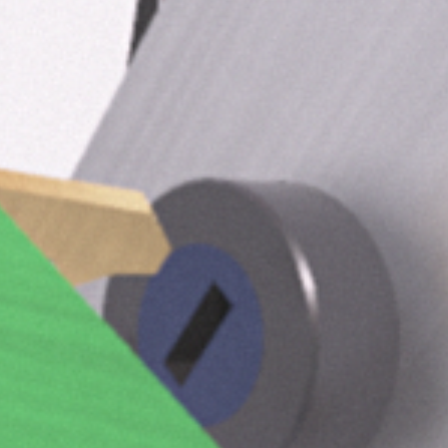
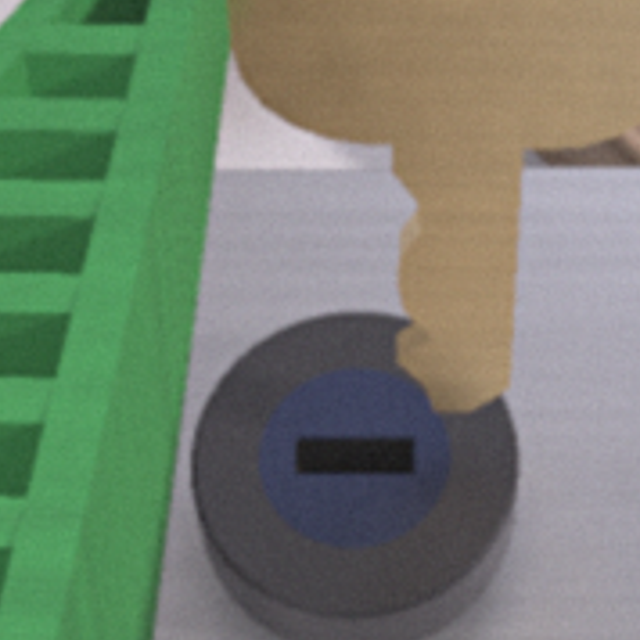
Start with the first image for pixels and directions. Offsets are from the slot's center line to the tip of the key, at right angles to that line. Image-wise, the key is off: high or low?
High
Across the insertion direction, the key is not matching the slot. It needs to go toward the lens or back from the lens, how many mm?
Back from the lens, 3.6 mm.
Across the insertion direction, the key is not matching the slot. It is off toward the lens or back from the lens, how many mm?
Toward the lens, 3.6 mm.
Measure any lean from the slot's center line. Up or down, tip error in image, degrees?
Down 7°
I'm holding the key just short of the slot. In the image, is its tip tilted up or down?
Down
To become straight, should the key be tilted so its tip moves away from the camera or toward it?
It should be tilted so its tip moves away from the camera.
